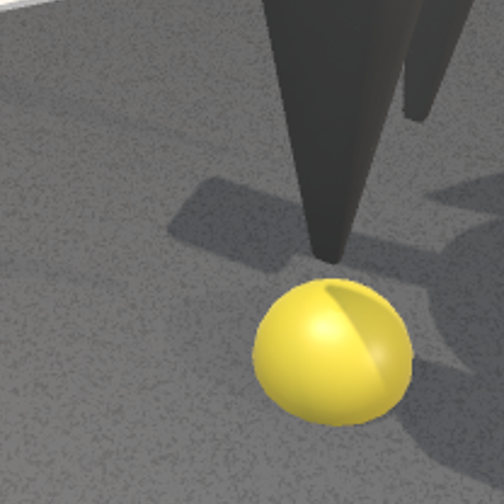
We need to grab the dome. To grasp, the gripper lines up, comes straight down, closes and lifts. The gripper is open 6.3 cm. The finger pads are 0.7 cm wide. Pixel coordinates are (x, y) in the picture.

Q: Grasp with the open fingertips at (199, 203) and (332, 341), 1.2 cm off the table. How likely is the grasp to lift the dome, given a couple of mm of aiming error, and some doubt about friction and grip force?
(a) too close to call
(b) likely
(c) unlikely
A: c
